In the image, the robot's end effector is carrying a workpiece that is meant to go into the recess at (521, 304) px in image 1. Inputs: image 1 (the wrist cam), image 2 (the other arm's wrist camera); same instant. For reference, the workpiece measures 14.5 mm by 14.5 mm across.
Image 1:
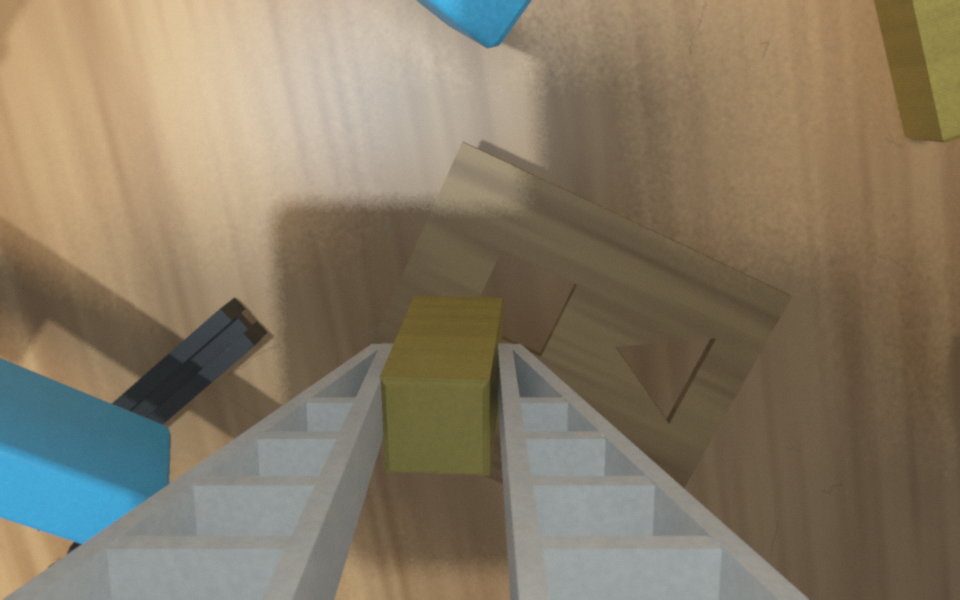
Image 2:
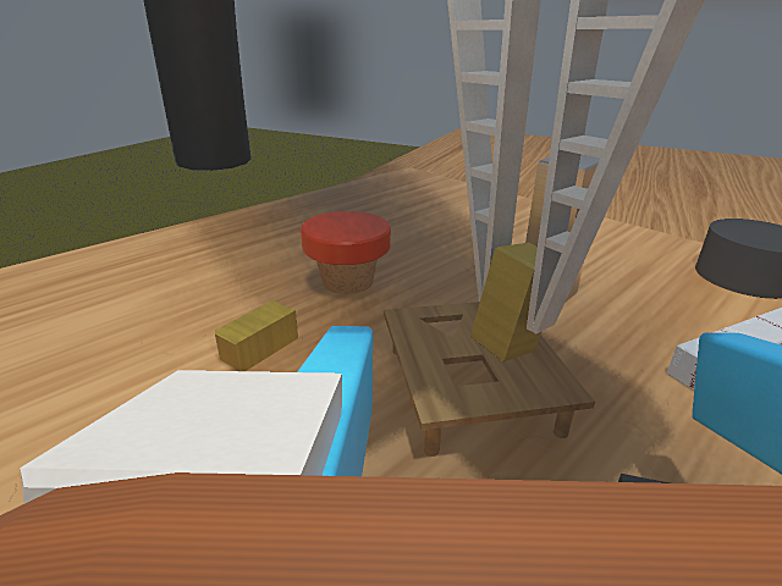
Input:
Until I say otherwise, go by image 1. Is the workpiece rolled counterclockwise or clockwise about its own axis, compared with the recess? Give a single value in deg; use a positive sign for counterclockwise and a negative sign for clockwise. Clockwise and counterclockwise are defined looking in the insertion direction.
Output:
25

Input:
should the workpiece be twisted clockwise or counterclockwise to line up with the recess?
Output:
clockwise

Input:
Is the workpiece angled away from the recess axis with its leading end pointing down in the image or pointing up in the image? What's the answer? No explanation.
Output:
up

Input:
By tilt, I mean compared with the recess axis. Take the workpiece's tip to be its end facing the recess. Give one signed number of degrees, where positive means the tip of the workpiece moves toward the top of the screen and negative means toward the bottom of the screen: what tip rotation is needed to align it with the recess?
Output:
-8

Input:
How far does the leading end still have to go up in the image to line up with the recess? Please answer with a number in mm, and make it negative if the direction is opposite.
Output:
1.5

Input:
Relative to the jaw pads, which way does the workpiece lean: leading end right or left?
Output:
right

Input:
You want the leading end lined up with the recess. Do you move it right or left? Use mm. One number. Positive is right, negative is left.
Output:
11.0

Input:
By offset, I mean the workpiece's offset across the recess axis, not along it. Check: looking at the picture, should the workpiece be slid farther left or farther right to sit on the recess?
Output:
Farther right
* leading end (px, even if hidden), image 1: x=459, y=334
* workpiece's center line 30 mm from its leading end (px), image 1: x=436, y=423
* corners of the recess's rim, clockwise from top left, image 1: x=501, y=250, x=577, y=284, x=541, y=356, x=467, y=323
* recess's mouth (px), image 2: x=469, y=369
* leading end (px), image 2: x=501, y=345
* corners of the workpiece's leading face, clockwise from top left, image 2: x=473, y=339, x=500, y=331, x=530, y=352, x=502, y=361
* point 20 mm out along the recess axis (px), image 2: x=474, y=320
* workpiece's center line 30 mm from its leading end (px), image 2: x=529, y=259
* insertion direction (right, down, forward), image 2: [-0.01, 0.88, 0.48]
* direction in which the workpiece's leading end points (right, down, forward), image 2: [-0.16, 0.88, 0.46]
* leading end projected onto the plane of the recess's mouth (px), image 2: x=495, y=385
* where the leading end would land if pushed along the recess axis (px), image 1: x=462, y=312

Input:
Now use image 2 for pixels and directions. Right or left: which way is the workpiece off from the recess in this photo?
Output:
It's off to the right.

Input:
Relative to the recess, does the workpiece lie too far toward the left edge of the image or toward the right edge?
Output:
It lies too far toward the right edge.
